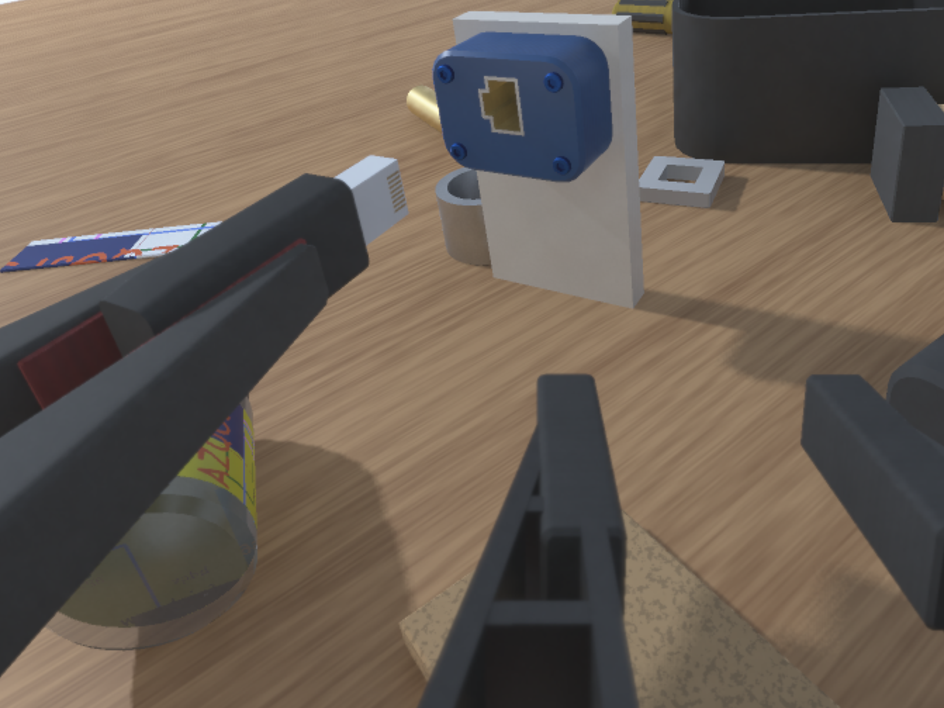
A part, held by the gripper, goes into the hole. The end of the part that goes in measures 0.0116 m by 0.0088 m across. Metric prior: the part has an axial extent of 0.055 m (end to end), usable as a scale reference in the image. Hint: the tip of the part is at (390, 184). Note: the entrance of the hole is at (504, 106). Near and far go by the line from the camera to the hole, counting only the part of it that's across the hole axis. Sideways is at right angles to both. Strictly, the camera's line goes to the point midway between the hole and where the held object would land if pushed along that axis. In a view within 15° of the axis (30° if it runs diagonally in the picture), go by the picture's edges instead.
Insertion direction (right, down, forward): [0.48, -0.46, 0.75]
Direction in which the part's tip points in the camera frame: [0.48, -0.46, 0.75]
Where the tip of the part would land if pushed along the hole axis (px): (505, 105)
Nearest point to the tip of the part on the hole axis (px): (389, 184)
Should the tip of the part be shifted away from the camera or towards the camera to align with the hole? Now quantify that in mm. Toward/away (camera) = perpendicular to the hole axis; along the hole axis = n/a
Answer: Away, 0.3 mm
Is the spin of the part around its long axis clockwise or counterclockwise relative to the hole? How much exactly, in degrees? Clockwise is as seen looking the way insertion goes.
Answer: 0 degrees
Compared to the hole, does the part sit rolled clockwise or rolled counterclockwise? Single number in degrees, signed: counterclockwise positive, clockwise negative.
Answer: 0
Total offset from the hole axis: 0.3 mm
